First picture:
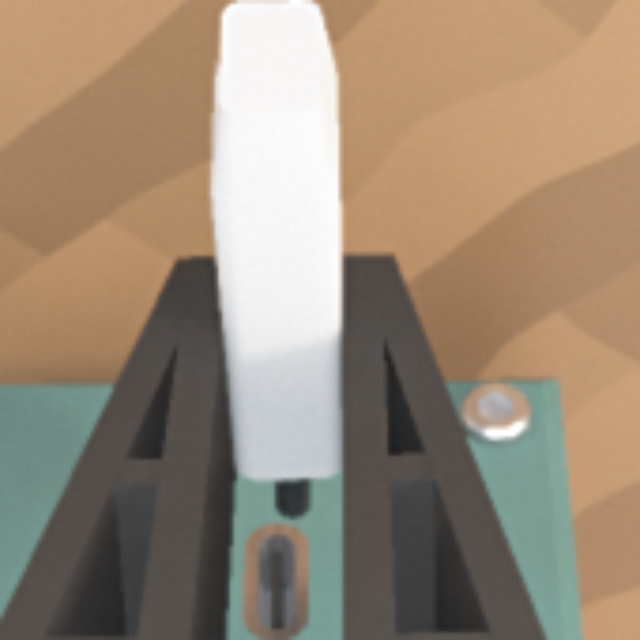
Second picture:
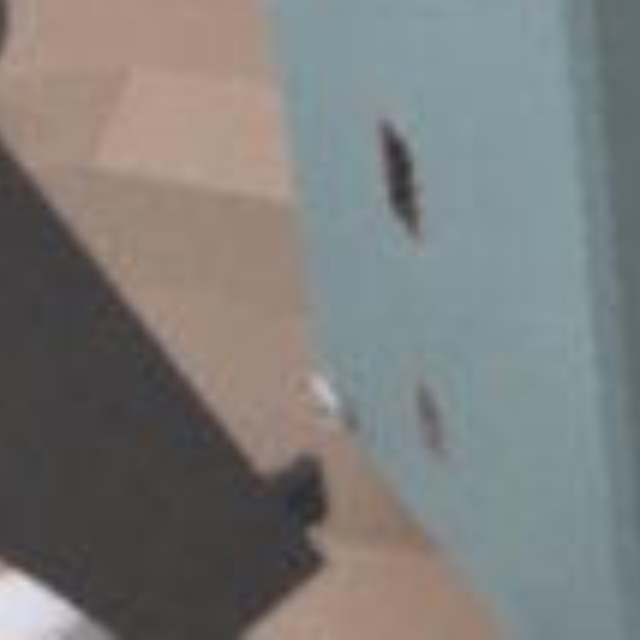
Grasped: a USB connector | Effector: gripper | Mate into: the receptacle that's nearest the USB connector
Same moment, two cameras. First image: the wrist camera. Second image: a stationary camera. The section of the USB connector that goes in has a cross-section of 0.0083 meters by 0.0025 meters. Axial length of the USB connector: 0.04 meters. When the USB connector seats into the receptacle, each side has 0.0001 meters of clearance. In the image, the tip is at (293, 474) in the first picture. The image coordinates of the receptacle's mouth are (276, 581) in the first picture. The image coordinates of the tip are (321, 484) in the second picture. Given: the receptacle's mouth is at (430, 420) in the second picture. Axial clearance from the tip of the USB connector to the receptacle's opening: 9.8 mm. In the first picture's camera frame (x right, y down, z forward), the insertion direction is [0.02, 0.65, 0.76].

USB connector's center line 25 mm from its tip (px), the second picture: (52, 636)
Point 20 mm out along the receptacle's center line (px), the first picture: (269, 410)
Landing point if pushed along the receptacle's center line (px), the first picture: (295, 554)
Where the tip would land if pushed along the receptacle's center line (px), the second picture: (423, 427)
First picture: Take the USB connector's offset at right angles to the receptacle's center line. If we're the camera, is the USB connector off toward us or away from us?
away from us
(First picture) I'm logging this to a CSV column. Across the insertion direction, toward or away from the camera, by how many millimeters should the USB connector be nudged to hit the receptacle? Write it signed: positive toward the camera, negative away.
2.4
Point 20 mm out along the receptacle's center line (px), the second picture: (217, 537)
